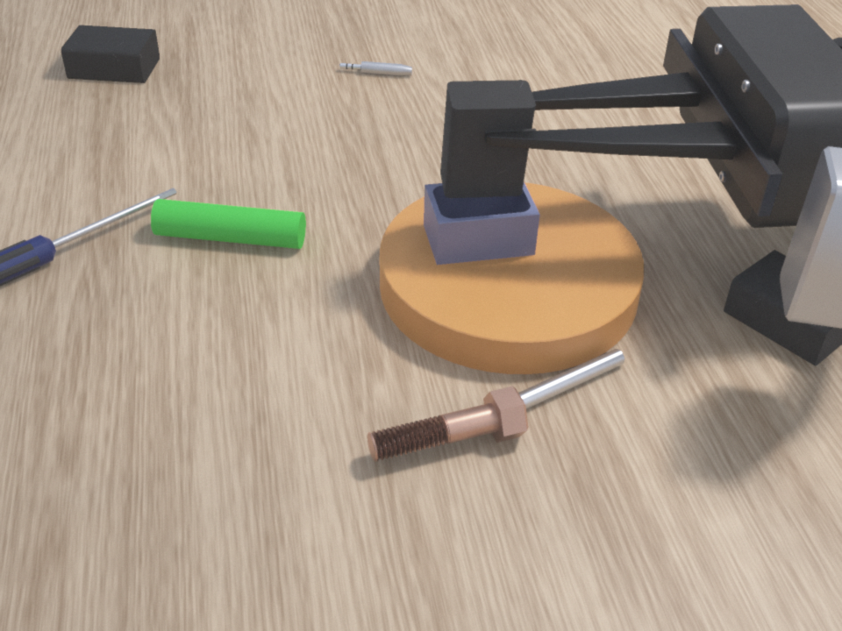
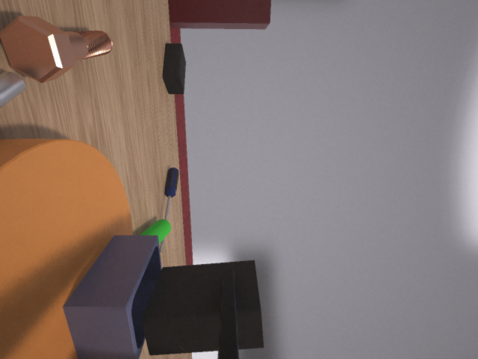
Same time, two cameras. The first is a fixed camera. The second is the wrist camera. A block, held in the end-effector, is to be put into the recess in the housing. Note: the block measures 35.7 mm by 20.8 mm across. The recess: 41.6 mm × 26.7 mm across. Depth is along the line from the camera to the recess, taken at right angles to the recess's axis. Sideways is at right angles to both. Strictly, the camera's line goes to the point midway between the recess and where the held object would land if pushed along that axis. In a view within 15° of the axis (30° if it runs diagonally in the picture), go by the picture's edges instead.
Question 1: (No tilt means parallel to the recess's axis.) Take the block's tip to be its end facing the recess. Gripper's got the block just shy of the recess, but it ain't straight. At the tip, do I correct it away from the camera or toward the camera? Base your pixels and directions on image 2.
Toward
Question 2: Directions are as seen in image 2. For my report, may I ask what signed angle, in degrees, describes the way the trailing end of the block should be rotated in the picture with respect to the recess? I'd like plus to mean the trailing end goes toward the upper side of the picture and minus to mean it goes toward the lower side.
-4°
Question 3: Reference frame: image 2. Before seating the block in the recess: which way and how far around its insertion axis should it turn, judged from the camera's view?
counterclockwise 4°
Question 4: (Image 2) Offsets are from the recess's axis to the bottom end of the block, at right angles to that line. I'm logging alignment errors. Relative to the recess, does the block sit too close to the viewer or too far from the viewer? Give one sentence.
It sits too far from the viewer.
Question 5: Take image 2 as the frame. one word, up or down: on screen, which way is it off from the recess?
down
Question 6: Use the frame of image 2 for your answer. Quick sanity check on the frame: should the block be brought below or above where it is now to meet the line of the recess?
Above
